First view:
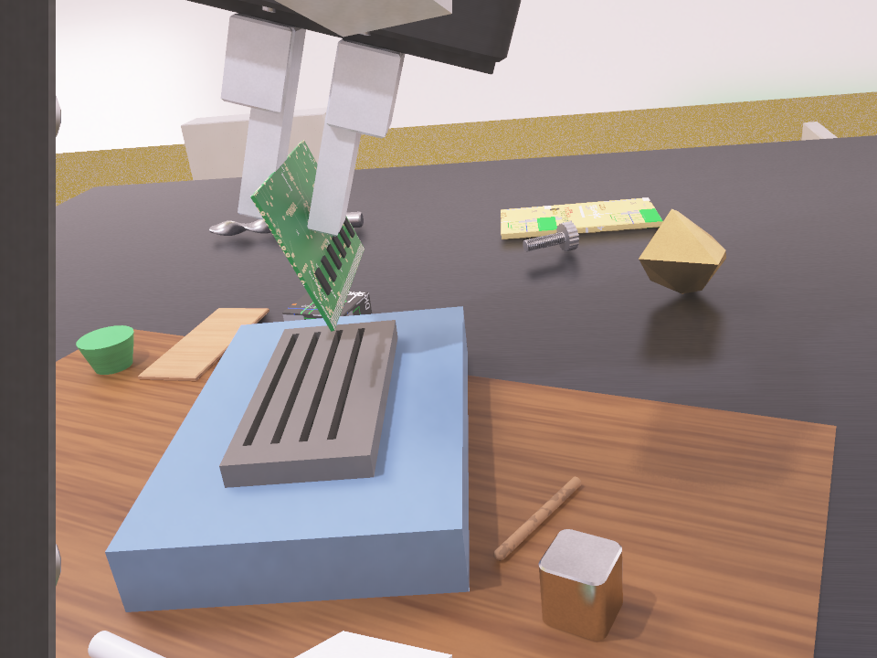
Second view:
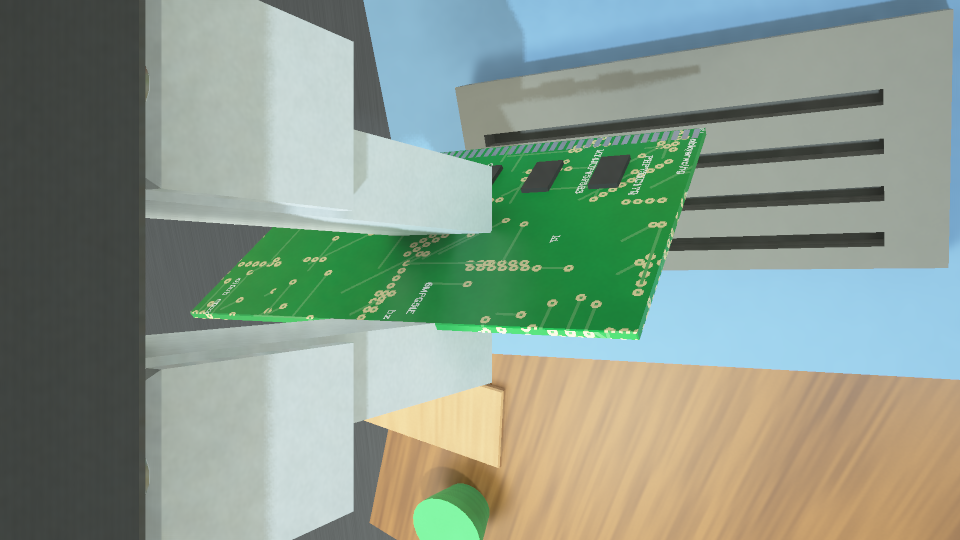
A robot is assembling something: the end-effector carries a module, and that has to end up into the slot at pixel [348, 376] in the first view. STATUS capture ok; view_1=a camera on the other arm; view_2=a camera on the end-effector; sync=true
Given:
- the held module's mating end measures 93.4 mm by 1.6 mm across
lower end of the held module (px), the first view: x=350, y=285
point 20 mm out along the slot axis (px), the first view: x=340, y=332
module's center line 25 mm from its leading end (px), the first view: x=321, y=235
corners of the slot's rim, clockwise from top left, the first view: x=357, y=329, x=365, y=328, x=336, y=438, x=327, y=438
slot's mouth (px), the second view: x=657, y=122
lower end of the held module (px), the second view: x=495, y=150
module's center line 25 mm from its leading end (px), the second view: x=451, y=213
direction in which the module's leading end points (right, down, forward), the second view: [0.38, -0.63, 0.68]
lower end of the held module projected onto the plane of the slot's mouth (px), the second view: x=544, y=130
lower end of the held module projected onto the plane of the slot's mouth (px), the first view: x=359, y=345

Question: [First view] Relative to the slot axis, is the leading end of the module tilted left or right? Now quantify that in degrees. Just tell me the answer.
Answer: right, 20.0 deg

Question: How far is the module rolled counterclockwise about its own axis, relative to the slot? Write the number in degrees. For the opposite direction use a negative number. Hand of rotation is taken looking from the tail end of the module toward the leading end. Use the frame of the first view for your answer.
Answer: -0.5

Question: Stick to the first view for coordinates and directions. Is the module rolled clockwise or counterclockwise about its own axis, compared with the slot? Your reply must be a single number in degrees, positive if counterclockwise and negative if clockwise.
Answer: -0.5

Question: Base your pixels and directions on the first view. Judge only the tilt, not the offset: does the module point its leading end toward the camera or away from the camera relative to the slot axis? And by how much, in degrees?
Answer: toward, 4.4 deg

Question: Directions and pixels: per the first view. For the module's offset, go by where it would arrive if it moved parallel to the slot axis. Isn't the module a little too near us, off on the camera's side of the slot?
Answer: No

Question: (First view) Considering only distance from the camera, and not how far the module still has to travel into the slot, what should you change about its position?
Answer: Move it closer to the camera
